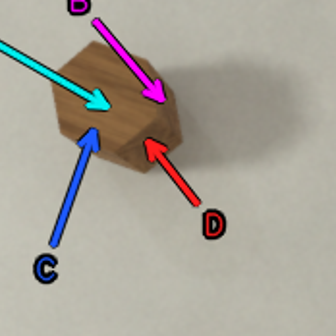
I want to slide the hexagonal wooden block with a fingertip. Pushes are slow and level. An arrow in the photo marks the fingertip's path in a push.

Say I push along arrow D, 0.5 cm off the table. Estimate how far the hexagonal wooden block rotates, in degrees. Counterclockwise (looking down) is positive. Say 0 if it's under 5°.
0
